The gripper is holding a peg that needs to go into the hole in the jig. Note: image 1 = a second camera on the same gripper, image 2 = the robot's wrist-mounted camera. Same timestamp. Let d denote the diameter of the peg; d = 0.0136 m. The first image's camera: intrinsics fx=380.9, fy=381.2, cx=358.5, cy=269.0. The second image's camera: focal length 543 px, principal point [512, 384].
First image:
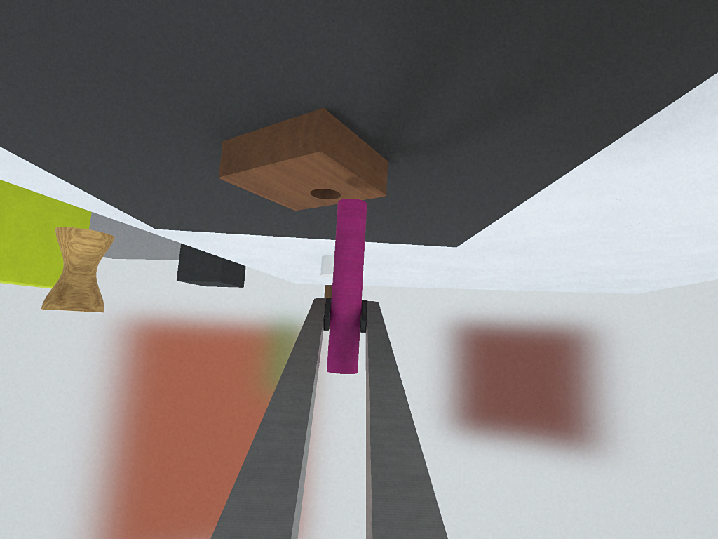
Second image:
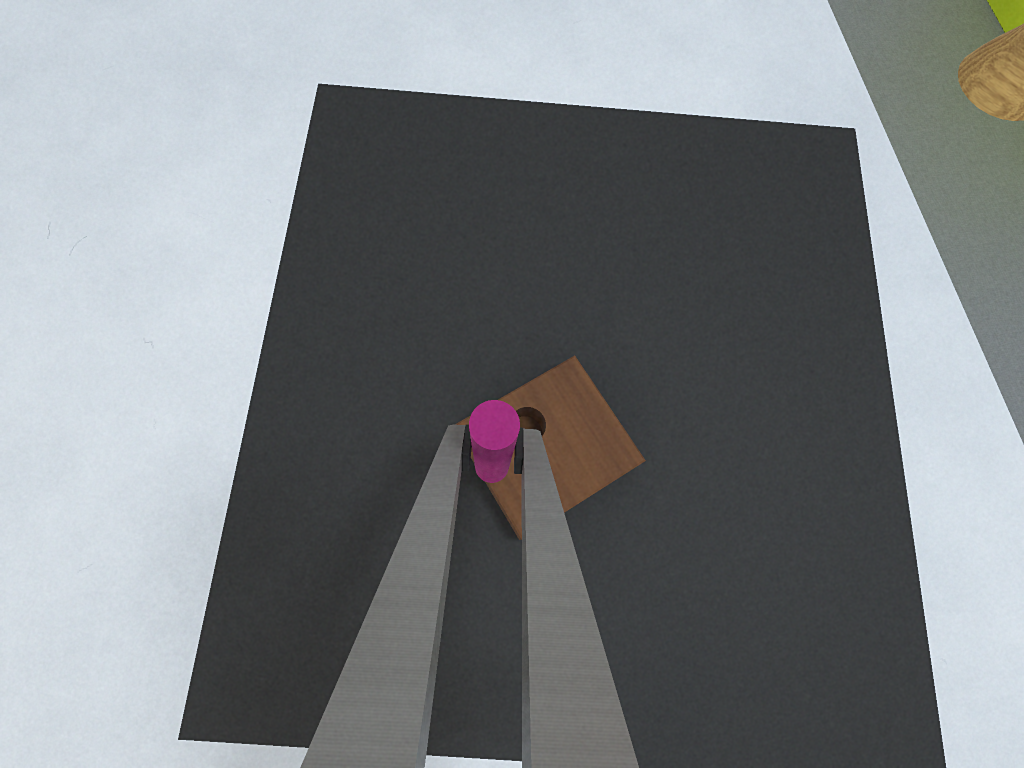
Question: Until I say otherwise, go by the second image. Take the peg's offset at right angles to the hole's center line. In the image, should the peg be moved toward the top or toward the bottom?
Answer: Top
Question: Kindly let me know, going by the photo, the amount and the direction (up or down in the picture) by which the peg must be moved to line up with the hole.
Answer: Up, 19 mm
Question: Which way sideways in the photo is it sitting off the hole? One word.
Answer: left
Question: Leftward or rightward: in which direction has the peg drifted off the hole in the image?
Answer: Leftward
